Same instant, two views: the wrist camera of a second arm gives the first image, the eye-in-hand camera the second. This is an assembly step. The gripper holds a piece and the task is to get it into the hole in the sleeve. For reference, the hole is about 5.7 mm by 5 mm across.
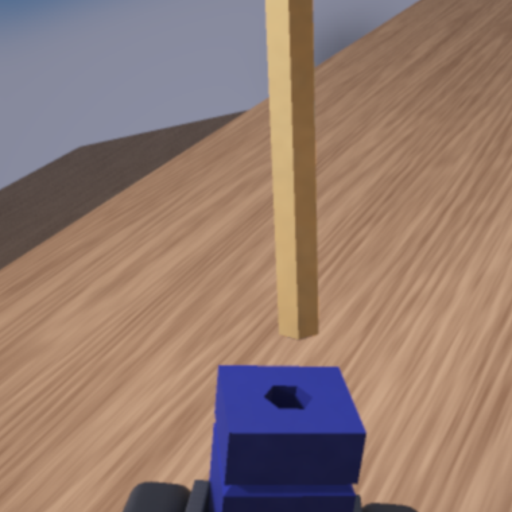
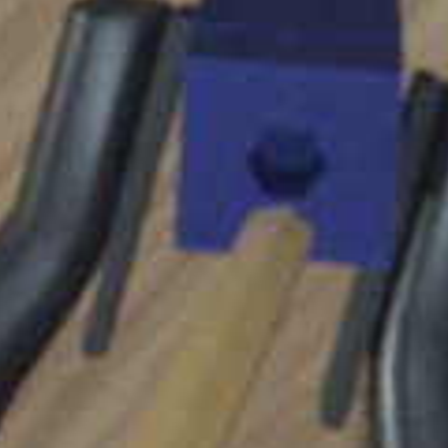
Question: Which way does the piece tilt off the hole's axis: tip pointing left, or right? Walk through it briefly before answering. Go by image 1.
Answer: Tip at [299, 330]
30 mm back along its center line: [290, 43]
If it were straight, that would be at [334, 43]
The difference has a component of 43.3 px left
At about 10.86 px/mm, that's 43.3 / 10.86 = 4.0 mm
Its rear end leans asin(4.0 / 30) = 8° that way, so its tip points right
Final answer: Right

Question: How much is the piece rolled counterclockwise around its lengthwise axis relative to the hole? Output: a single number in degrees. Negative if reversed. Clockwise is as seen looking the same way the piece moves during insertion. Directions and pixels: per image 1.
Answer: 19

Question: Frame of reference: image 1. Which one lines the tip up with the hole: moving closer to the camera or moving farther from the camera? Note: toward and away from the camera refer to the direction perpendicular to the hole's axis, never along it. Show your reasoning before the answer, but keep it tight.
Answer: Image 1: tip at [299, 330], hole at [288, 397]
Image 2: tip at [279, 237], hole at [287, 163]
Let g be the gap along the axis, d the offset away from image 1's camera, and s the offset to the right in image 1
s ≈ 0.3 mm
In image 1 it looks 7.1 mm out along the axis: 0.85 g + 0.52 d = 7.1
In image 2 it looks 4.8 mm out along the axis: 0.34 g - 0.92 d + 0.19 s = 4.8
Solving: g = 9.4 mm, d = -1.7 mm
Final answer: Farther

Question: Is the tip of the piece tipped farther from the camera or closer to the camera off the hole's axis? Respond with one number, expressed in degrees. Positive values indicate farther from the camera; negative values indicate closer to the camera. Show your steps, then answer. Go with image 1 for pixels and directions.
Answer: If it were straight, the piece would be seen about 63° from end-on
It's seen about 61° from end-on
Its rear end leans 63 - 61 = 2° closer to the camera, so its tip points farther from the camera
Final answer: 2
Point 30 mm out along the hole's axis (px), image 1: [319, 138]
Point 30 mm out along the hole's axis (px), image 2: [269, 347]
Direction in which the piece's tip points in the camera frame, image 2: [0.27, -0.25, 0.93]
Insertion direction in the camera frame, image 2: [0.14, -0.26, 0.96]
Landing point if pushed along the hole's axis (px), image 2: [284, 186]
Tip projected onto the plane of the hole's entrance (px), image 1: [289, 405]
